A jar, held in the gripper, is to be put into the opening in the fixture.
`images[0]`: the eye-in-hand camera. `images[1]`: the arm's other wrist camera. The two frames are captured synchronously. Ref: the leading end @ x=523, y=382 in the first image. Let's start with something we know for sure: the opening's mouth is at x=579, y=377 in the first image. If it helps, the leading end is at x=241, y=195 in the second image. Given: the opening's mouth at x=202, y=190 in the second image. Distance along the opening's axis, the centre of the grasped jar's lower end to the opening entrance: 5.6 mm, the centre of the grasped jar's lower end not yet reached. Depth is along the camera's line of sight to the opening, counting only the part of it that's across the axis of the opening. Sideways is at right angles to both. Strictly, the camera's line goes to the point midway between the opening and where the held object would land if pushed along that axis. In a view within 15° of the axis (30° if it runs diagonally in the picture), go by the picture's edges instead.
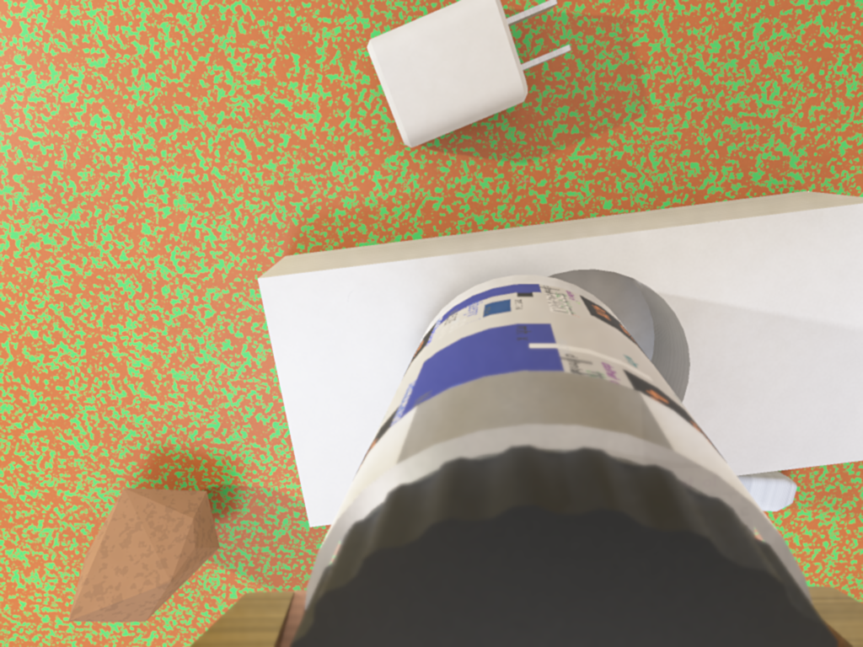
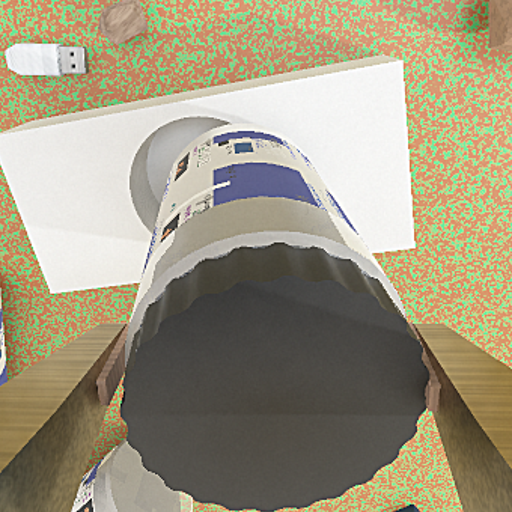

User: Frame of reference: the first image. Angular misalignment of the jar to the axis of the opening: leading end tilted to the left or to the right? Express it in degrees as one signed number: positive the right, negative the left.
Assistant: 6
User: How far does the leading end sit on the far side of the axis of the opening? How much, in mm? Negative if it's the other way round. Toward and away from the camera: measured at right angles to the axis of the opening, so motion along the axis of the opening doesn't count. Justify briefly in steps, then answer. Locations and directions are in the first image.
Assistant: The first image: leading end at x=523, y=382, opening at x=579, y=377
The second image: leading end at x=241, y=195, opening at x=202, y=190
Let g be the gap along the axis, d the offset away from the first image's camera, and s the offset to the right in the first image
s ≈ -14.7 mm
In the first image it looks -7.6 mm out along the axis: 0.45 g + 0.89 d + 0.08 s = -7.6
In the second image it looks -5.4 mm out along the axis: 0.38 g - 0.44 d + 0.81 s = -5.4
Solving: g = 5.5 mm, d = -10.0 mm
Answer: -10.0
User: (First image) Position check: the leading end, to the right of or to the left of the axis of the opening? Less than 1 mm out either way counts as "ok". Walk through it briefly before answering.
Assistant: Leading end at x=523, y=382, opening at x=579, y=377
Gap along the axis ≈ 5.6 mm
Pushed straight in, it lands at x=520, y=375
Its miss has a component of 50.2 px to the left
Scale that way ≈ 3.42 px/mm
Offset = 50.2 / 3.42 = 14.7 mm
Answer: Left
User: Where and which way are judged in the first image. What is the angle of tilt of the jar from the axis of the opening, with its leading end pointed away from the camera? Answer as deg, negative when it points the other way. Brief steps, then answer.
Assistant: Leading end at x=523, y=382
50 mm back along its center line: x=531, y=468
If it were straight, that would be at x=566, y=475
The difference has a component of 21.8 px nearer to the camera
At about 4.35 px/mm, that's 21.8 / 4.35 = 5.0 mm
Its tail end leans asin(5.0 / 50) = 6° that way, so its leading end points further from the camera
Answer: 6
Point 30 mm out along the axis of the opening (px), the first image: x=612, y=423
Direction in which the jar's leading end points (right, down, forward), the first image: [0.12, -0.25, 0.96]
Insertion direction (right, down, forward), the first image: [-0.03, -0.28, 0.96]
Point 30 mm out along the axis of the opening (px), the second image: x=189, y=217
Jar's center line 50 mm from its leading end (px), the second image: x=251, y=253
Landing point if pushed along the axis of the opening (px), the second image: x=242, y=191
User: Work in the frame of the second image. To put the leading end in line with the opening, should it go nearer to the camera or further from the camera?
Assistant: Further
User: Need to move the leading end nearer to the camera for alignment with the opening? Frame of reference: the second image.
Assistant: No
